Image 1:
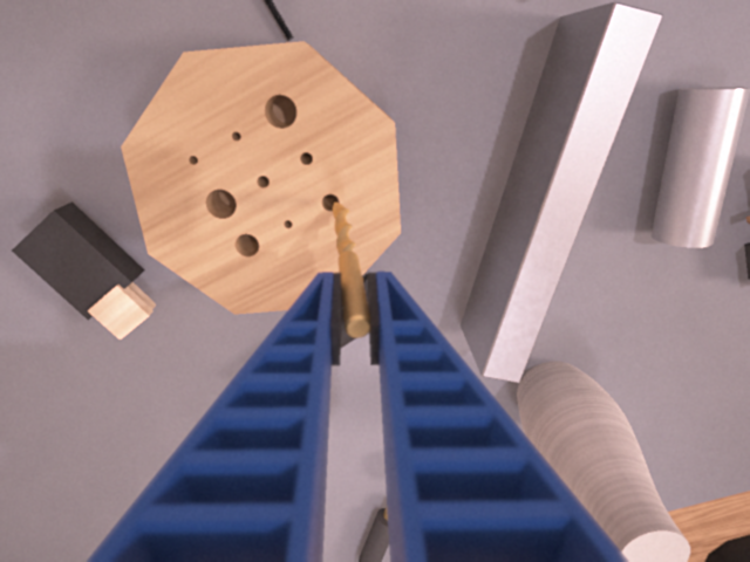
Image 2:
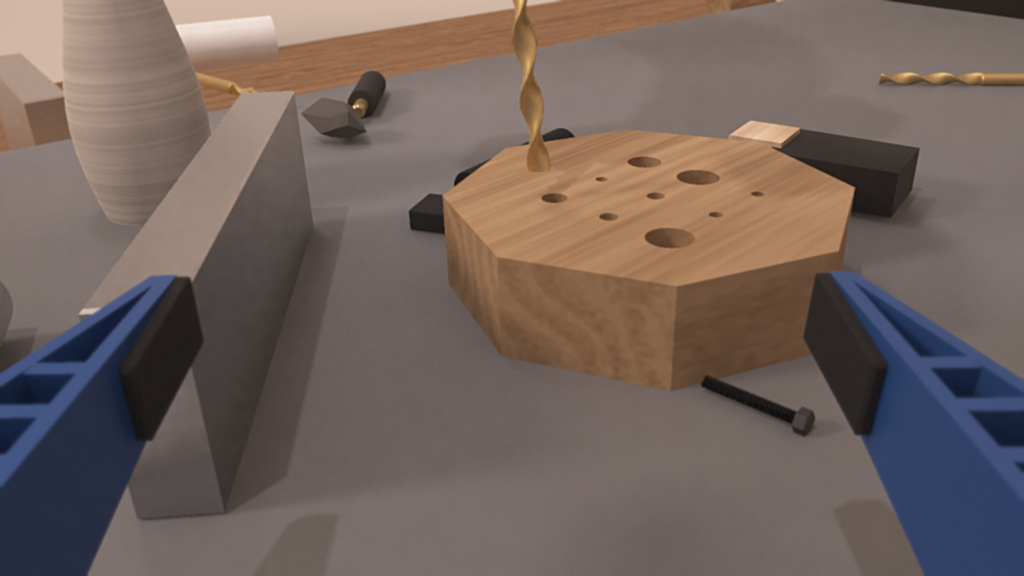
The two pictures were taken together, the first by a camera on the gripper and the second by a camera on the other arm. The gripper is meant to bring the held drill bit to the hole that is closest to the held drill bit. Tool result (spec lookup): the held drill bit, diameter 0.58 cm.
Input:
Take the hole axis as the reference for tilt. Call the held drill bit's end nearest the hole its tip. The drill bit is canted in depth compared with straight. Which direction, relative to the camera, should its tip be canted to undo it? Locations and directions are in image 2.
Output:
Away from the camera
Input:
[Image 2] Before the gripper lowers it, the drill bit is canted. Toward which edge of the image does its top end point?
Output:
Left
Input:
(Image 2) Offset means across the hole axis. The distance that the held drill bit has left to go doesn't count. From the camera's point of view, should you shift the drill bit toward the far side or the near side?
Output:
The far side
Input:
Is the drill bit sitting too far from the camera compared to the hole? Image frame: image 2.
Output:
No
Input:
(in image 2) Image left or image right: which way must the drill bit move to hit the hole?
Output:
Image right
